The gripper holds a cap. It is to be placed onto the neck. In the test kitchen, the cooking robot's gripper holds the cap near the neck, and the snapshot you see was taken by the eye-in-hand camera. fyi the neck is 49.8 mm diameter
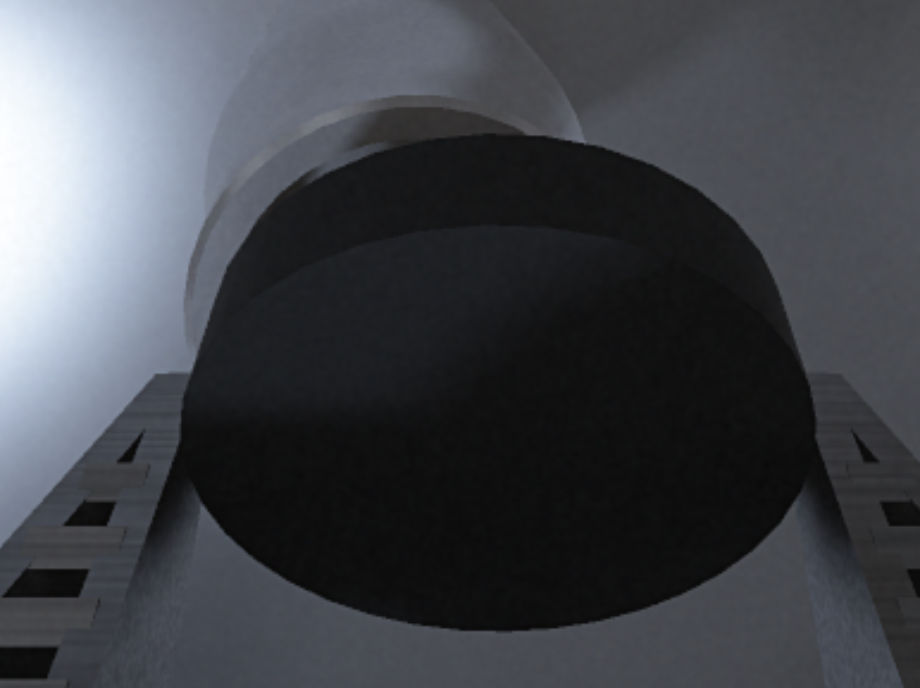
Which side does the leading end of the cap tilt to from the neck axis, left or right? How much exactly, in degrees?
Right, 10°
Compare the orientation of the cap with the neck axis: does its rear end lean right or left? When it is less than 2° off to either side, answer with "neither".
Left
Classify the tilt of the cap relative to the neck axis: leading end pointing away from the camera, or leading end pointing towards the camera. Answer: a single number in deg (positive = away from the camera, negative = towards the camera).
-19
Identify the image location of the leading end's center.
(498, 361)
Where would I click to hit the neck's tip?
(416, 316)
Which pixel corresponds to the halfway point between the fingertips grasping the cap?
(498, 392)
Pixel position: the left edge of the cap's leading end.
(222, 382)
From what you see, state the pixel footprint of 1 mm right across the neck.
9.2
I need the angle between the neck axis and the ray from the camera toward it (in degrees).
26°
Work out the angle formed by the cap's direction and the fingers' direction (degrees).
8°
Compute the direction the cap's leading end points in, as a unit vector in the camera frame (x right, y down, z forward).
[0.00, -0.56, 0.83]
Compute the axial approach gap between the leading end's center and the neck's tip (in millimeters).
13.9 mm
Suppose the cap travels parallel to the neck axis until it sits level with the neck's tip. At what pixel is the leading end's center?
(481, 300)
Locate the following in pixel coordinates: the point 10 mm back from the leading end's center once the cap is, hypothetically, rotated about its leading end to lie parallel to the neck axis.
(512, 416)
